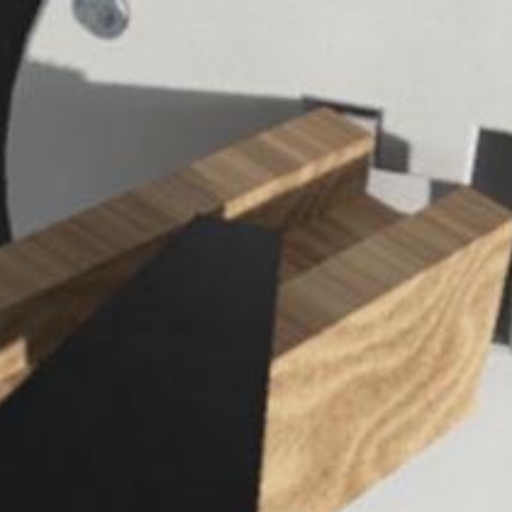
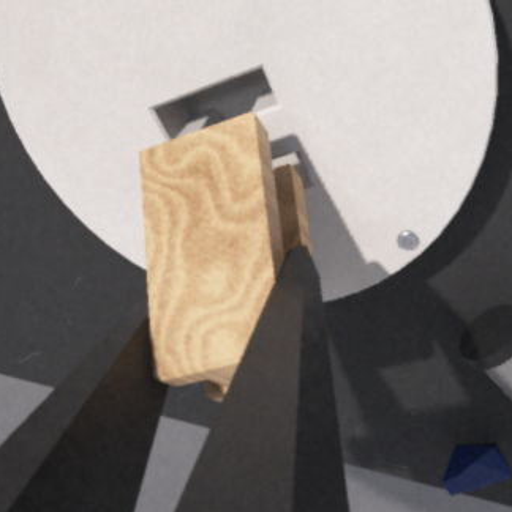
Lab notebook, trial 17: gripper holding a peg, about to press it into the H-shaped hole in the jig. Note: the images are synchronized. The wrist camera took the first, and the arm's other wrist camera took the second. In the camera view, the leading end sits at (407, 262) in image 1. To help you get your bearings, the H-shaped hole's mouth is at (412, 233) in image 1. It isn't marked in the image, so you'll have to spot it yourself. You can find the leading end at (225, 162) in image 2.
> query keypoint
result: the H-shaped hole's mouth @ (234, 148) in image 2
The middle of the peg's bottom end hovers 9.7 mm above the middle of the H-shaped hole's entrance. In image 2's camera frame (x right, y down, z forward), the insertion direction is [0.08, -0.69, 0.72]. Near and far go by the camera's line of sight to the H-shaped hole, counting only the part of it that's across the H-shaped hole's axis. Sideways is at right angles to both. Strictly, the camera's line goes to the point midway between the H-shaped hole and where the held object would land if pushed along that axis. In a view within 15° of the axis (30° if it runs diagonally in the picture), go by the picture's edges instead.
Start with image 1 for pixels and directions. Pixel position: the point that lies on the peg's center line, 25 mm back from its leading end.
(291, 329)
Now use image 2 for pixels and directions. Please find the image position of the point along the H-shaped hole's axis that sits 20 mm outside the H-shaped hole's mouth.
(219, 178)
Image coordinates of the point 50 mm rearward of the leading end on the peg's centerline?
(242, 321)
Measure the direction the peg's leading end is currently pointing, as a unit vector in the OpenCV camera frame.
[-0.14, -0.96, 0.26]
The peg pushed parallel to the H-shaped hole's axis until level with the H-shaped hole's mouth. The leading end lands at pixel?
(232, 148)
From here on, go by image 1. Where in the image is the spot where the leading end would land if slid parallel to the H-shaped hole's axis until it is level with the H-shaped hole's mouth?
(413, 229)
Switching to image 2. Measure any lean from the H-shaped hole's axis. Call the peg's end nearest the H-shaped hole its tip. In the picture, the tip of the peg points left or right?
left
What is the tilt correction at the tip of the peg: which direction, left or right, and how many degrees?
Right, 26.6°
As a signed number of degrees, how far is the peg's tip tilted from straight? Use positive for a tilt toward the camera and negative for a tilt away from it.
+20.9°
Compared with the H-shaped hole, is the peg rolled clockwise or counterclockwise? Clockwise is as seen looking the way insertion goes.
Clockwise
